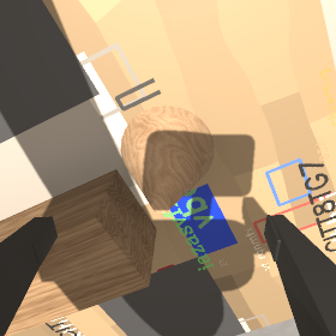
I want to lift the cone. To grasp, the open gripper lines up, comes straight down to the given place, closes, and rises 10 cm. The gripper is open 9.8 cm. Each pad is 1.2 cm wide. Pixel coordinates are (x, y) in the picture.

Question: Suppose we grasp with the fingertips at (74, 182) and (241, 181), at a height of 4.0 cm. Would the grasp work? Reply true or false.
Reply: true
